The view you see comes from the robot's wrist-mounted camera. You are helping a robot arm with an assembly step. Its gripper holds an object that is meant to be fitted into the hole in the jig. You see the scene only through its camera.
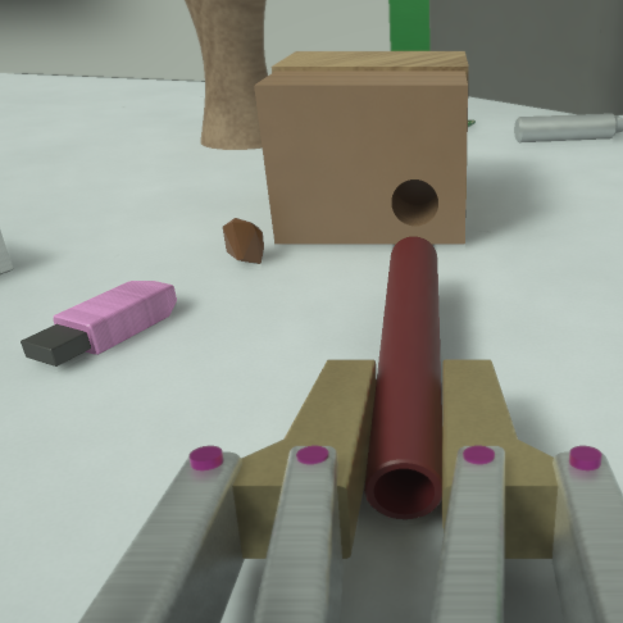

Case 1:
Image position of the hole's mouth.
[415, 203]

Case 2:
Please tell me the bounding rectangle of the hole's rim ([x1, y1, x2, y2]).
[391, 179, 438, 226]

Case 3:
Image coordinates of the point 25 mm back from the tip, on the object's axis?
[412, 298]

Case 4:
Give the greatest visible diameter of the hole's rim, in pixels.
48

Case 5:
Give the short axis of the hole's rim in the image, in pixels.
46

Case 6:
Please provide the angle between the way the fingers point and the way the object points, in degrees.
9

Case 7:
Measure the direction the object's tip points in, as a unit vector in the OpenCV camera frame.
[-0.02, -0.55, 0.83]

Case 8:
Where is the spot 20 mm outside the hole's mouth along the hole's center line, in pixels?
[412, 222]

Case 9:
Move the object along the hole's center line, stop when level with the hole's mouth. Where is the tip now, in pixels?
[418, 213]

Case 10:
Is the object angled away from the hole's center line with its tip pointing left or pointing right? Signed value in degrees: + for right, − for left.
-1

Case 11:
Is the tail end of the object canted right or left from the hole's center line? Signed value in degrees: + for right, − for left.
+1

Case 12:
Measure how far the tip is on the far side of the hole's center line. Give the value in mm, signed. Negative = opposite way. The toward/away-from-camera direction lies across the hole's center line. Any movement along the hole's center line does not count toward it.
+3.2

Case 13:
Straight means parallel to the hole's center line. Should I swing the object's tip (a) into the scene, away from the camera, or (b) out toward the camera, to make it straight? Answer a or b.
a

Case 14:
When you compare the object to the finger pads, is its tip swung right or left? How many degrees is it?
1° left

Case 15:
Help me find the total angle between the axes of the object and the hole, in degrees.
2
